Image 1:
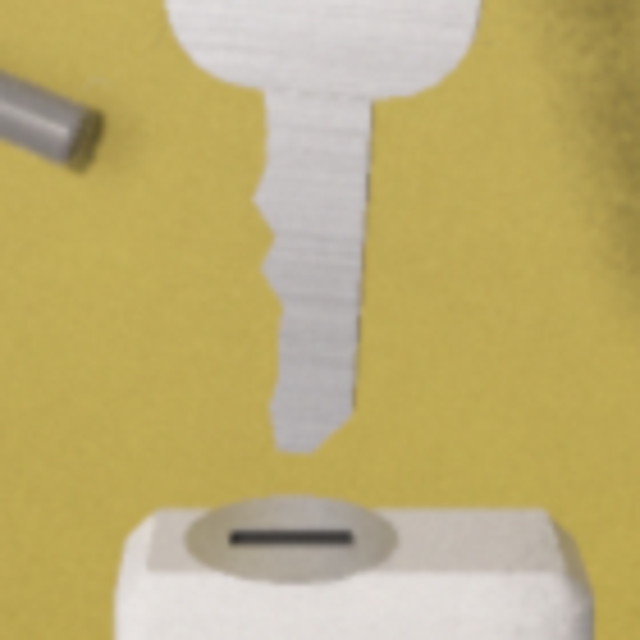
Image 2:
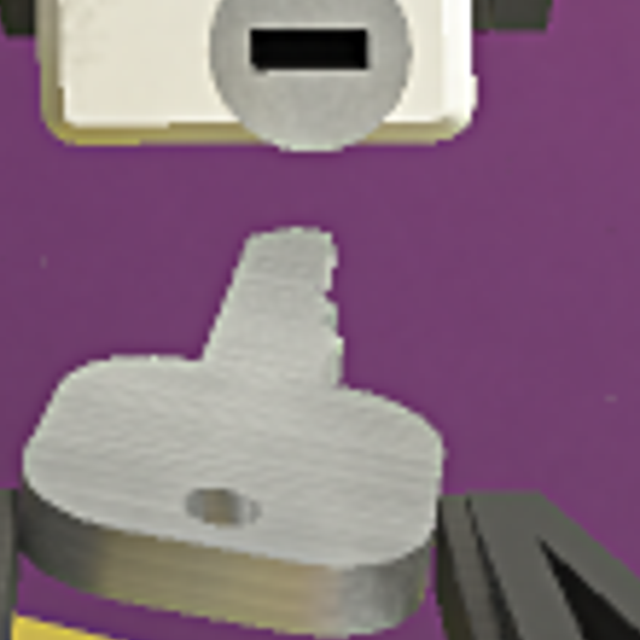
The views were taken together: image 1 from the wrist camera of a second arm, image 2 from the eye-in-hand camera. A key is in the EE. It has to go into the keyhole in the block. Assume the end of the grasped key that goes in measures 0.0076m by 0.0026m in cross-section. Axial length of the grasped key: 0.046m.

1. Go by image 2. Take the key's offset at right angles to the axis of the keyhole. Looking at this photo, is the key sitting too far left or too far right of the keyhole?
It's sitting too far right.
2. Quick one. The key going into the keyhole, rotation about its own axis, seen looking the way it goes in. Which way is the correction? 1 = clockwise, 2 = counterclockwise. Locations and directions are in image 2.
2
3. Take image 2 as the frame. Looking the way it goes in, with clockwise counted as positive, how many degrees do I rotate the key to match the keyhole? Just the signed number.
-9
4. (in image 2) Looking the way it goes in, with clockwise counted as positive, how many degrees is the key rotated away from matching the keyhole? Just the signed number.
+9
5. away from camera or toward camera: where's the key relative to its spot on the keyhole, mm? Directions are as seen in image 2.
away from camera, 13 mm
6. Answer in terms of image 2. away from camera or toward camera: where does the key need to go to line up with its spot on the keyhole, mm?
toward camera, 13 mm
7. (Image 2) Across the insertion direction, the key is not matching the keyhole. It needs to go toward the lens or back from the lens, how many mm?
Toward the lens, 13 mm.
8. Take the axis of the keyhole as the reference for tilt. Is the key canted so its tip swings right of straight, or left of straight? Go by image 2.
Right
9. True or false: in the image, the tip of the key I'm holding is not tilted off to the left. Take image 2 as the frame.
True
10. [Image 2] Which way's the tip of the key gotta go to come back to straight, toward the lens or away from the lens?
Away
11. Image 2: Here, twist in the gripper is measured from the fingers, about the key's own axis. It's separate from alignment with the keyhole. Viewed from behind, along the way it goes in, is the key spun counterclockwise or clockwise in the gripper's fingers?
clockwise
